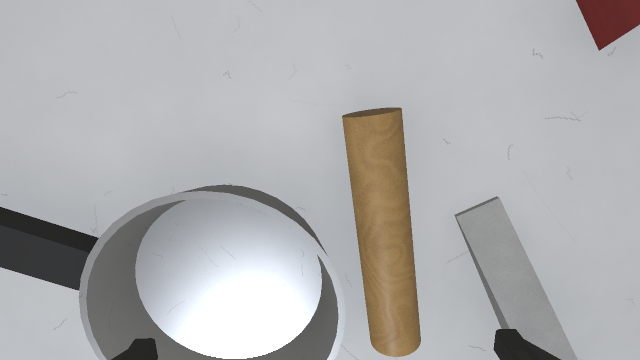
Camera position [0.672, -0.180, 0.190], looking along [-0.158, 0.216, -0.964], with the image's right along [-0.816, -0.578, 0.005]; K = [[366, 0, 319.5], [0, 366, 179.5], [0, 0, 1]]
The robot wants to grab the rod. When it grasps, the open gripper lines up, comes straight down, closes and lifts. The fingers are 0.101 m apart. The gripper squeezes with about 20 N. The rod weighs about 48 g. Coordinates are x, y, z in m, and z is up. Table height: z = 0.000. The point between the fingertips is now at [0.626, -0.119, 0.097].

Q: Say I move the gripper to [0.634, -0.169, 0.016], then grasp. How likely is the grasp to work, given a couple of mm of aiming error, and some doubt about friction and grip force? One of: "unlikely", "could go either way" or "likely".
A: likely

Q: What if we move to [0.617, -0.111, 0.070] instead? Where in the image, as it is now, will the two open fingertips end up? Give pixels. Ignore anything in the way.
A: [197, 322] and [463, 315]

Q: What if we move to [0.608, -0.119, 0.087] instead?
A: [216, 352] and [518, 344]
